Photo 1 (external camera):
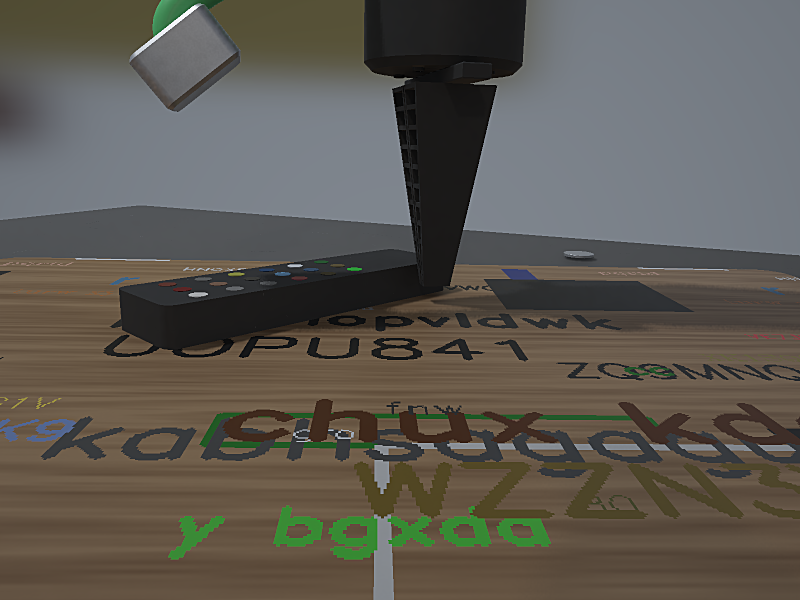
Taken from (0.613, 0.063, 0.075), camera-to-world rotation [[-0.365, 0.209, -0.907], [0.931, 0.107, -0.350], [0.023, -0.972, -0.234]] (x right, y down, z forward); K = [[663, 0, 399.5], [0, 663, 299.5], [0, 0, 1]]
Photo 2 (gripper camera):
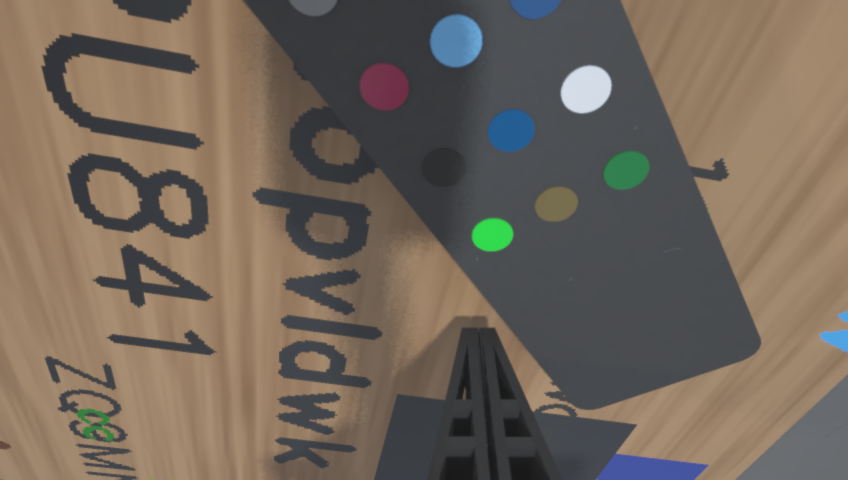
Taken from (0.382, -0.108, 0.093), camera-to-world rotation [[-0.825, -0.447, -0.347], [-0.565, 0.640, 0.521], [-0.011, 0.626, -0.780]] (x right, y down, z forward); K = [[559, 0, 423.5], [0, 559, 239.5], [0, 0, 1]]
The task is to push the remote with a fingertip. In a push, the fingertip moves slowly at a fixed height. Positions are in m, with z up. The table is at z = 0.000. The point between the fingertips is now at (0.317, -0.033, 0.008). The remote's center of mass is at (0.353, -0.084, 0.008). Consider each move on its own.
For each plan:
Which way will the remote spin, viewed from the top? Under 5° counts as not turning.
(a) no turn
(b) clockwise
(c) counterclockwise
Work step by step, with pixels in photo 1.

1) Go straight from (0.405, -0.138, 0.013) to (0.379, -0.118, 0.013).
Center of mass: (304, 288)
Path: (128, 289) to (206, 282)
Looking along the push, its line passes 0.011 m left of the center of mass.
The fingertip meets that side 75° from head-on, so it slides along it, and the force ends up near the center of mass.
Answer: a

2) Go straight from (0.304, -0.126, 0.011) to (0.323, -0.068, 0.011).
Center of mass: (304, 288)
Path: (280, 258) to (363, 274)
Looking along the push, its line passes 0.033 m left of the center of mass.
Pushing on the left turns it clockwise.
Answer: b
